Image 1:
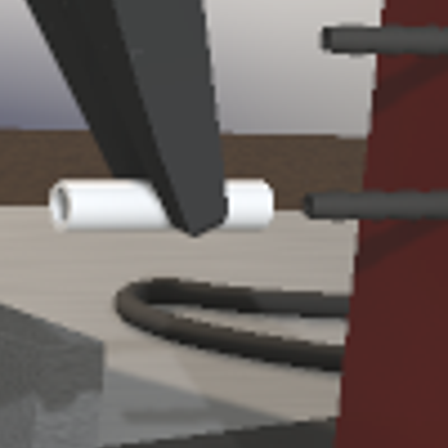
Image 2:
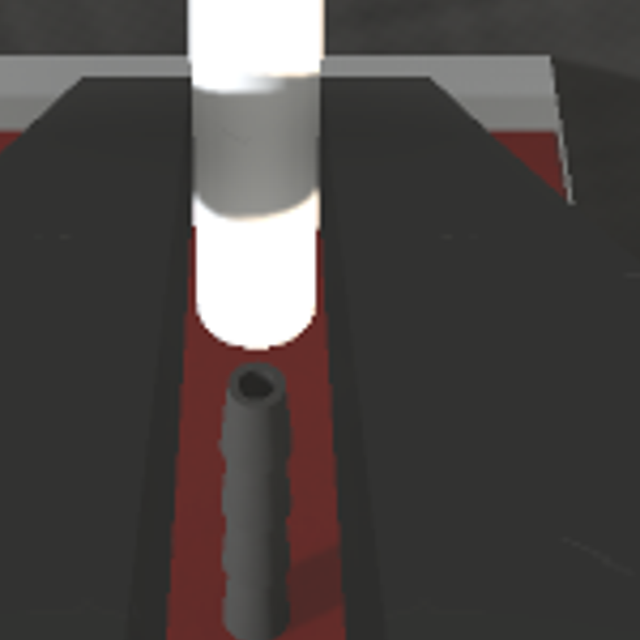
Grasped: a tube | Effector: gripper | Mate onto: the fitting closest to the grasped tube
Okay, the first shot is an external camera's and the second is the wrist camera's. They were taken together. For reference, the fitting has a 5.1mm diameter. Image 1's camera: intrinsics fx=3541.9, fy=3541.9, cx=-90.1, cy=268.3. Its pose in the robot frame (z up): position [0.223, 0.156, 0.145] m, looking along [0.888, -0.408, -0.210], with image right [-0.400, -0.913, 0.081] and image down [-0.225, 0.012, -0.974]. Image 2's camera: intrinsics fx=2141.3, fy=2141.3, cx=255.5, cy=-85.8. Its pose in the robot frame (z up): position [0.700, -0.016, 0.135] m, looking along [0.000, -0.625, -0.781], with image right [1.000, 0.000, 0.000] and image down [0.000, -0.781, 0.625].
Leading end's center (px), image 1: (262, 205)
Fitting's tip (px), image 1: (308, 205)
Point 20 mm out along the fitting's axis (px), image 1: (197, 206)
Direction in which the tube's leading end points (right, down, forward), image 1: [0.91, -0.01, 0.41]
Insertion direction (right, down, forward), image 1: [0.91, -0.01, 0.41]
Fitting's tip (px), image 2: (256, 384)
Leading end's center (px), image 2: (256, 304)
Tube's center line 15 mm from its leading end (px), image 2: (256, 140)
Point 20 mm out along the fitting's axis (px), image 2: (256, 177)
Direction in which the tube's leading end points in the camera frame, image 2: [0.00, 0.78, 0.62]
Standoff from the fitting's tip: 8.3 mm
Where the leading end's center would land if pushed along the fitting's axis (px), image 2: (256, 386)
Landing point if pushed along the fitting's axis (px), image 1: (308, 205)
